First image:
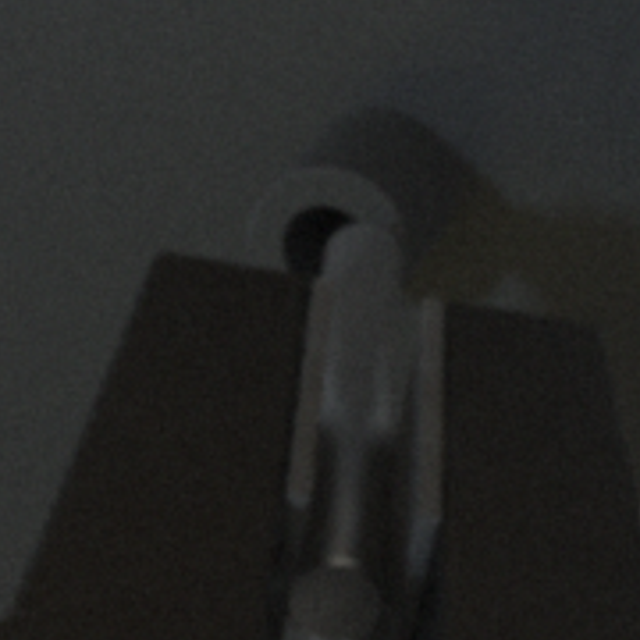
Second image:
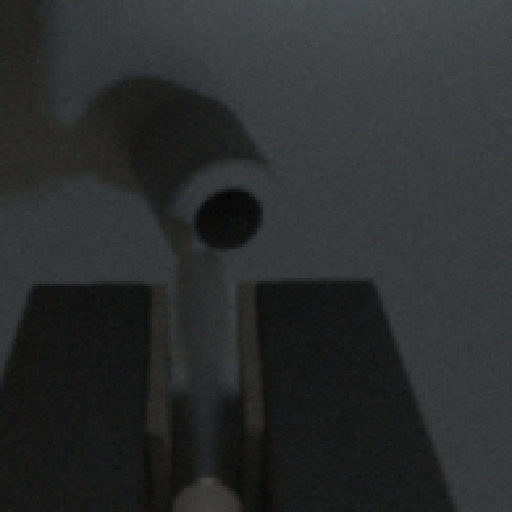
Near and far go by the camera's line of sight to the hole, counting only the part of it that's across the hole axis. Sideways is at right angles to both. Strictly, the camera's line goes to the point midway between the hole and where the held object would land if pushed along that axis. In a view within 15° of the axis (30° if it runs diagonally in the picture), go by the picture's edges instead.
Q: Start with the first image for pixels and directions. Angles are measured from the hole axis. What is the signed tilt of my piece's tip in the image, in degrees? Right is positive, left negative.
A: -14°

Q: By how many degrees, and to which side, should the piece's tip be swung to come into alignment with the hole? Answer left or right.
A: 14 degrees, right

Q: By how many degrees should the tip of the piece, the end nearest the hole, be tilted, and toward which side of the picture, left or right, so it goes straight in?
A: 14° to the right

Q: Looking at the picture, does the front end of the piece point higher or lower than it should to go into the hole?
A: higher

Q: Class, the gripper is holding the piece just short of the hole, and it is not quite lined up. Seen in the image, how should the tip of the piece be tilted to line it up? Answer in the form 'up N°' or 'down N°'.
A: down 7°

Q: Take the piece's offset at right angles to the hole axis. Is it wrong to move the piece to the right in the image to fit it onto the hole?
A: Yes

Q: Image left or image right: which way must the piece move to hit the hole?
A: Image left

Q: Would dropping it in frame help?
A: Yes

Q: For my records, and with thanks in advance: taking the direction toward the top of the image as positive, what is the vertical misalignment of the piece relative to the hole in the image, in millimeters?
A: +1.5 mm
